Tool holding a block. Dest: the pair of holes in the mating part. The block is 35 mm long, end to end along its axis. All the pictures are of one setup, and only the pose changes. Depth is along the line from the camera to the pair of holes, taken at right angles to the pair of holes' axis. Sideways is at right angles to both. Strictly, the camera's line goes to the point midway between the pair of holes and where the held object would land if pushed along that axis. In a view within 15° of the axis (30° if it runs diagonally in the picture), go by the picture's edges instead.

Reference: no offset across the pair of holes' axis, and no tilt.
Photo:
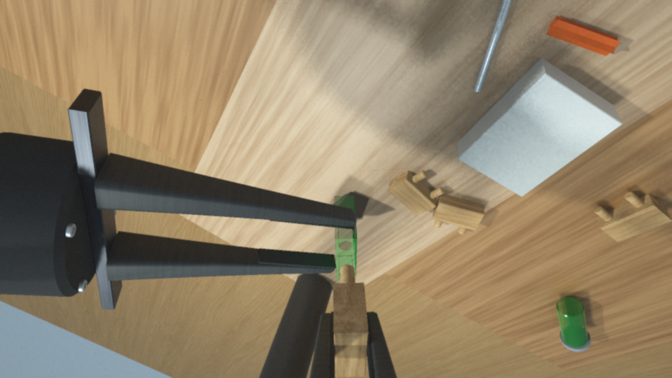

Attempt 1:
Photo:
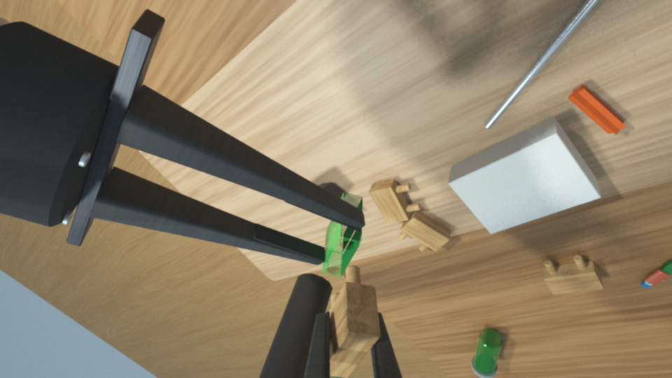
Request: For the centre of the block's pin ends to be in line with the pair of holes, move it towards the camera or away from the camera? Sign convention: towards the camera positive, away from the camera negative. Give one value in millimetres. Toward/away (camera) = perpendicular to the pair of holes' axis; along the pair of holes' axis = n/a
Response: 1
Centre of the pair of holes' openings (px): [340, 258]
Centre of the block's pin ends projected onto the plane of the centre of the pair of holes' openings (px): [346, 259]
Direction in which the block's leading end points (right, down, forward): [-0.02, -0.67, 0.74]

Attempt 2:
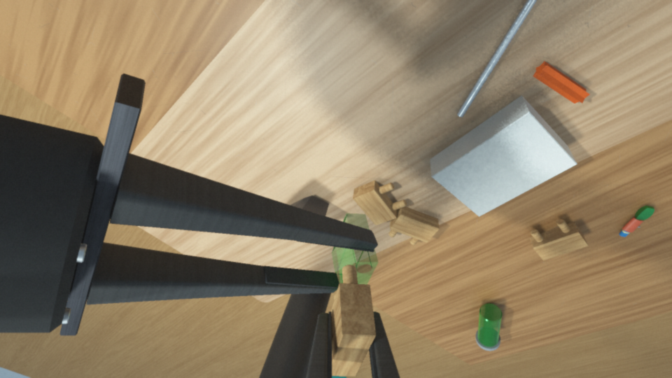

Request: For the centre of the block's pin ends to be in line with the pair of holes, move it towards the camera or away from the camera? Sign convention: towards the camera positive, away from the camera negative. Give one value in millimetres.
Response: -4
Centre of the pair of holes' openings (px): [358, 282]
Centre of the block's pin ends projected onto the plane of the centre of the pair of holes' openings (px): [344, 281]
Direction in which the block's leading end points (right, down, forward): [-0.04, -0.69, 0.72]

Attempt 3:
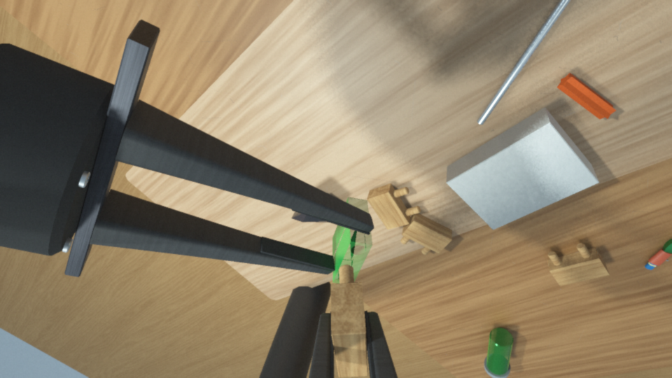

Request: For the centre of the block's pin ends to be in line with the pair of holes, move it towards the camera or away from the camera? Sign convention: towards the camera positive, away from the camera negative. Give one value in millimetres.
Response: 3
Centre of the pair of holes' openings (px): [351, 264]
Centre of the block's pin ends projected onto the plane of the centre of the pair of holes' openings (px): [346, 268]
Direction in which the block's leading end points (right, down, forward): [-0.02, -0.67, 0.74]

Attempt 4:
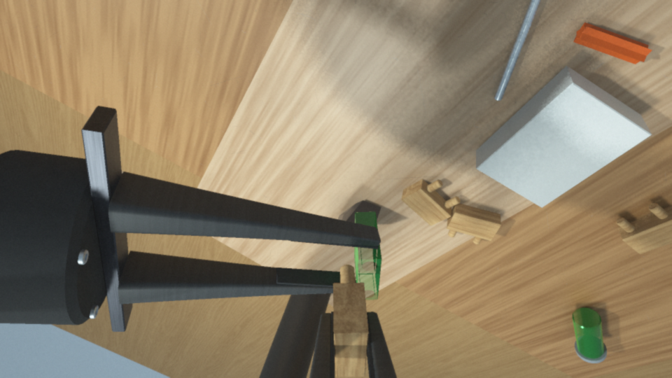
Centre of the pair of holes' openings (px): [368, 280]
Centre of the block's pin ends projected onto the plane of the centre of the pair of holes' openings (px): [347, 281]
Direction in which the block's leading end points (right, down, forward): [-0.02, -0.67, 0.74]

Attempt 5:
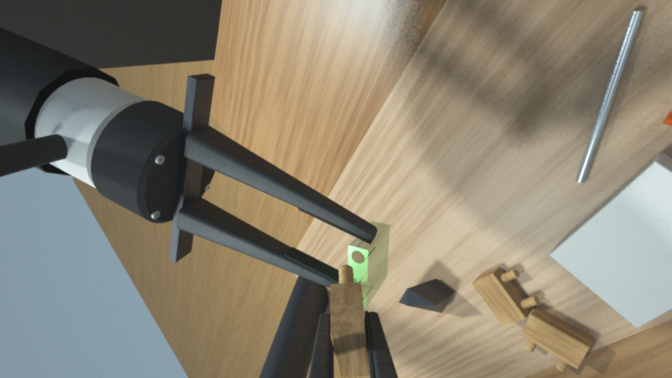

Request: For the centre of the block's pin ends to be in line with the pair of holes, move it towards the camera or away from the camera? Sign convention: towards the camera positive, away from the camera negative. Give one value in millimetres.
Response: -1
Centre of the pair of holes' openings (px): [357, 277]
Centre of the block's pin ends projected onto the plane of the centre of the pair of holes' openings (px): [355, 272]
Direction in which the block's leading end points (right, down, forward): [-0.02, -0.67, 0.74]

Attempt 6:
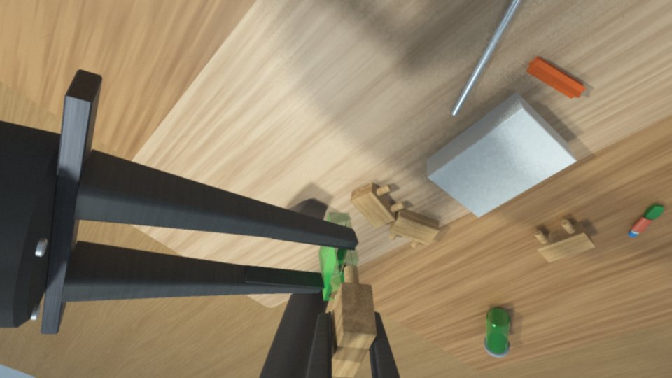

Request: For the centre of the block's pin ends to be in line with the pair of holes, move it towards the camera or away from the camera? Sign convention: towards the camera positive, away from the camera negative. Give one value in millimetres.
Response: 1
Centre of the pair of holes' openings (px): [340, 281]
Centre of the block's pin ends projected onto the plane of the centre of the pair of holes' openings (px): [345, 281]
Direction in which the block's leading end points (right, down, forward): [-0.02, -0.67, 0.74]

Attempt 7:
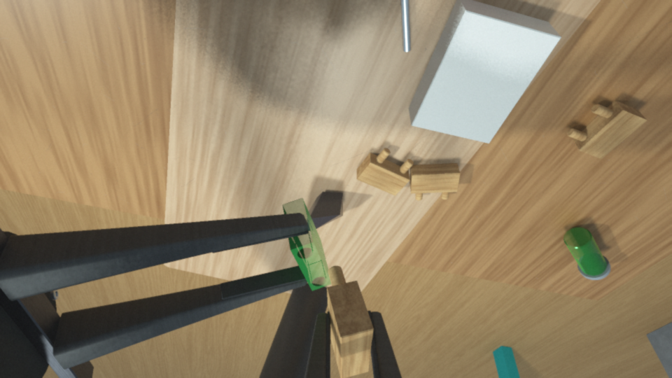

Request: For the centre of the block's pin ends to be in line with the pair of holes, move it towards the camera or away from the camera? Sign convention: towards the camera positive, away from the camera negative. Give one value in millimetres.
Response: 11
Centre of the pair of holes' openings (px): [312, 268]
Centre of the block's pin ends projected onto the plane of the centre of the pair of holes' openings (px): [333, 277]
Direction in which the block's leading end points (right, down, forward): [-0.25, -0.66, 0.71]
